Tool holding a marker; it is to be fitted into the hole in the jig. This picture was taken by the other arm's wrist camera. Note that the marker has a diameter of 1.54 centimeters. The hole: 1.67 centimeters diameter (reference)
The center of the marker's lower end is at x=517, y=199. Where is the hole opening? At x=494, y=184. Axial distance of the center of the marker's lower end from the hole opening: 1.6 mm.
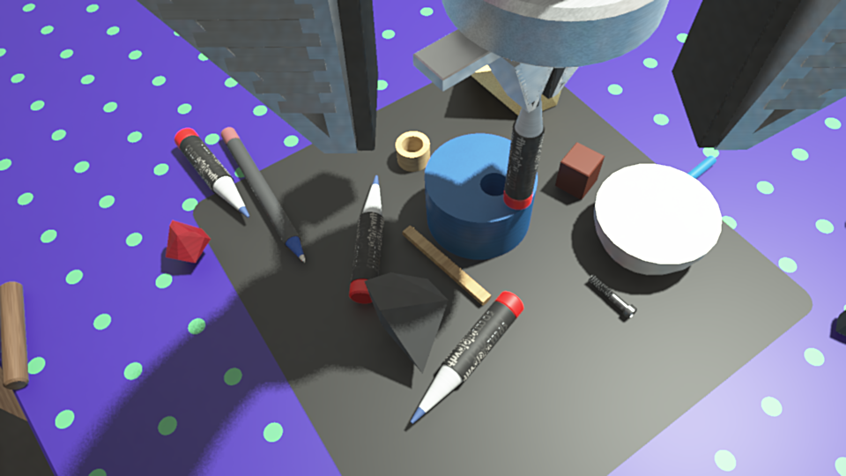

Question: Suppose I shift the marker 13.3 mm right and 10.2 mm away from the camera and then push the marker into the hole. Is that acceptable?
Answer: Not yet. That move goes the wrong way. Tilt the marker's back end 3.1° towards the camera, pivoting on its leading end. Move the marker 13.3 mm left and 10.2 mm away from the camera. Then slide it straight in.
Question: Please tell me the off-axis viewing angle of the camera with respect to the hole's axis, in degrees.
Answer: 37.8°
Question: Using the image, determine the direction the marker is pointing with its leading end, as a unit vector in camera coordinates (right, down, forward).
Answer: [0.03, 0.58, 0.81]
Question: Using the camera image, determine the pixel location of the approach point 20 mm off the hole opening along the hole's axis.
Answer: x=496, y=161
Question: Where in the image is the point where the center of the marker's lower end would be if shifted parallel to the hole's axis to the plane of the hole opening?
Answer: x=517, y=201
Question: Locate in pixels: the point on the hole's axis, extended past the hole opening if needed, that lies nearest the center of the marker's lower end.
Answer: x=494, y=182
